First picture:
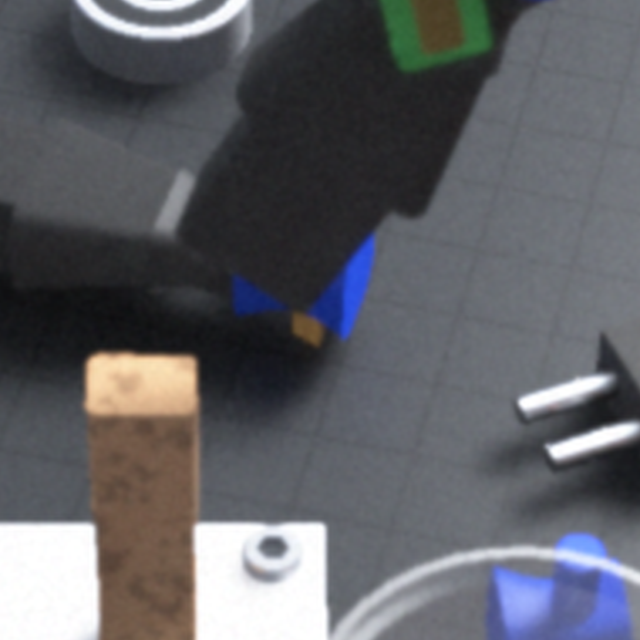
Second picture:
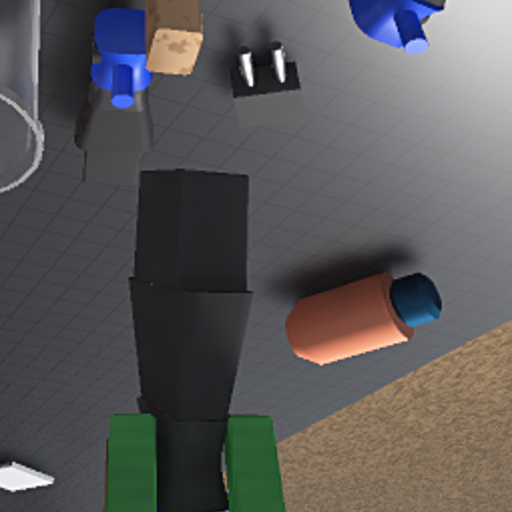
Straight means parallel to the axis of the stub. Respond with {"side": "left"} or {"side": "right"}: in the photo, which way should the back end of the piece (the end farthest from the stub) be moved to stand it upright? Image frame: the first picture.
{"side": "left"}
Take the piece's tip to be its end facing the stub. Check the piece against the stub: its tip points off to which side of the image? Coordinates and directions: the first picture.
Left
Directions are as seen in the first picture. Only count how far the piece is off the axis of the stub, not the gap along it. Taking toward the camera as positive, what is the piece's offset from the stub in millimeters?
-4.4 mm
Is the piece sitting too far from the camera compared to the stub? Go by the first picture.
Yes
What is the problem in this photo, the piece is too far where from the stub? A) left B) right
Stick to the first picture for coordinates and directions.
B
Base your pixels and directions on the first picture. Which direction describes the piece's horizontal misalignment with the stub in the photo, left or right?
Right
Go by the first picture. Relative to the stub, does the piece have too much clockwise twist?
Yes.
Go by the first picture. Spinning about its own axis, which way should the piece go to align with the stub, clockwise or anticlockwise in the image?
It should go anticlockwise.
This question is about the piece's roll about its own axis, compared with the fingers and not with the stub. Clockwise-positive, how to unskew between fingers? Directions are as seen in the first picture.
-24°
